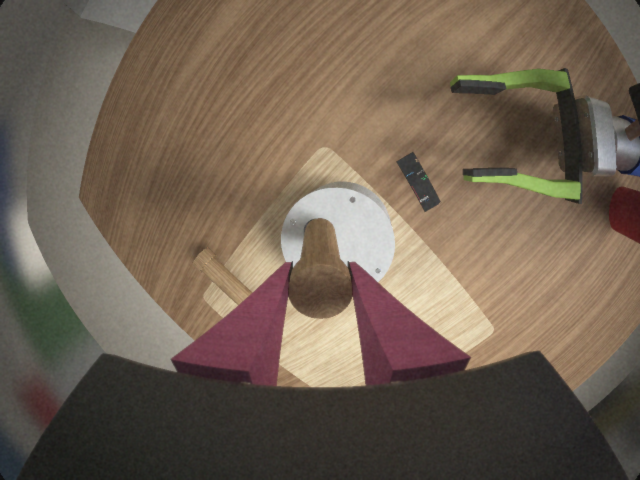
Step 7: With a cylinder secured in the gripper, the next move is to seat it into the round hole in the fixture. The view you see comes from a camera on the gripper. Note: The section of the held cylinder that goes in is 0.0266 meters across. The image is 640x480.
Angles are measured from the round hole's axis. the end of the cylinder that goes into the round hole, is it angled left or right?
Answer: left
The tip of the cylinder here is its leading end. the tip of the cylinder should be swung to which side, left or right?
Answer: right
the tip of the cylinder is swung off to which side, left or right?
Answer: left
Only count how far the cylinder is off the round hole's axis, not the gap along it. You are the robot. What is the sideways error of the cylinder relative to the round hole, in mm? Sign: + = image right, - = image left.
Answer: +3.3 mm
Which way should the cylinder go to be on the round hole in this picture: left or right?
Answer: left
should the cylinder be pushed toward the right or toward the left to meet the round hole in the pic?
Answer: toward the left
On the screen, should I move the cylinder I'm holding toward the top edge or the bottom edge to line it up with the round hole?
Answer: bottom
